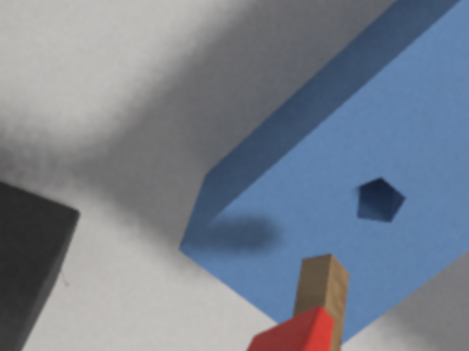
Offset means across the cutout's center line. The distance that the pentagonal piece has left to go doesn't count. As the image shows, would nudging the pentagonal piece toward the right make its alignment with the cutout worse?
No

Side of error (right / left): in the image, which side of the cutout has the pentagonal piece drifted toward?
Left

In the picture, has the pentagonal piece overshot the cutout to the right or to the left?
It has overshot to the left.

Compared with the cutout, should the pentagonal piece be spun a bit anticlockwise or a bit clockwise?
anticlockwise

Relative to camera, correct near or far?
Near

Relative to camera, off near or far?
Far

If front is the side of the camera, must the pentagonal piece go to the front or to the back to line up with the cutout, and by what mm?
To the front, 8.1 mm.
